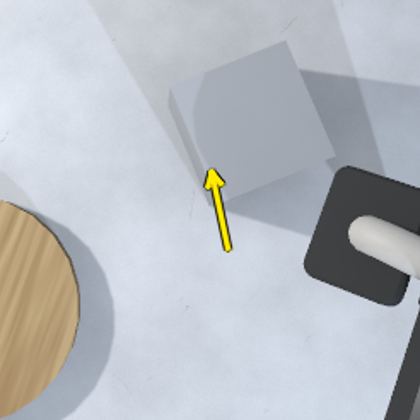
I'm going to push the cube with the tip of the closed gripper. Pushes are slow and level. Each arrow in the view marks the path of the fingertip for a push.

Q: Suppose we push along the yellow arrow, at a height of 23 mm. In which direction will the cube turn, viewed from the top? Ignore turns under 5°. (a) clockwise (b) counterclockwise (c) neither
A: a
